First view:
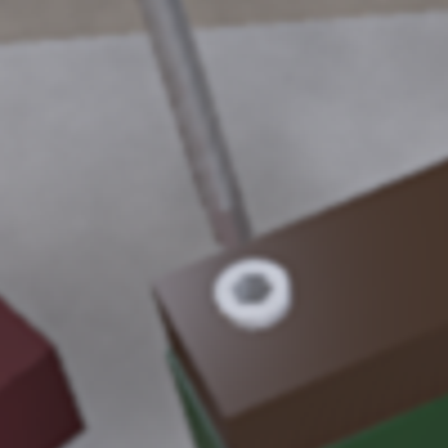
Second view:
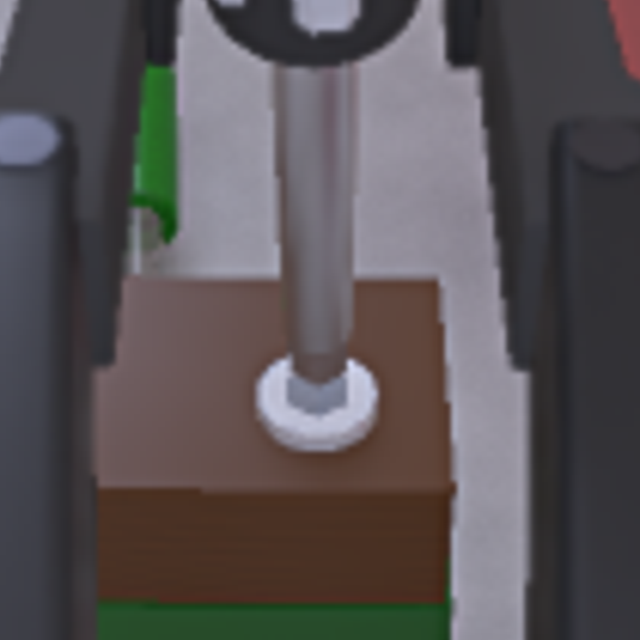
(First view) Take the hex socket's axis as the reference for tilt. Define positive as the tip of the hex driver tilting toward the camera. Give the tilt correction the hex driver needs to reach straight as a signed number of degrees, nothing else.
-18
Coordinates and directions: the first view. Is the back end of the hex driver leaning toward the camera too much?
No
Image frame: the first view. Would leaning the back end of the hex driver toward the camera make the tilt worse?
No
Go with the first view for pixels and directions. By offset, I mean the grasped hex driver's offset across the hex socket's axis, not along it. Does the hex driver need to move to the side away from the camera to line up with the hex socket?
No
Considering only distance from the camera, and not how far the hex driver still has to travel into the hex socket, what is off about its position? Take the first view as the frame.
It is too far from the camera
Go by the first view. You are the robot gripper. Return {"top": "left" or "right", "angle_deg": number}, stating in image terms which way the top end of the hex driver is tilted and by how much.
{"top": "left", "angle_deg": 3}
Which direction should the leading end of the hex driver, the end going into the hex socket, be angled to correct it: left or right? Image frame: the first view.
left
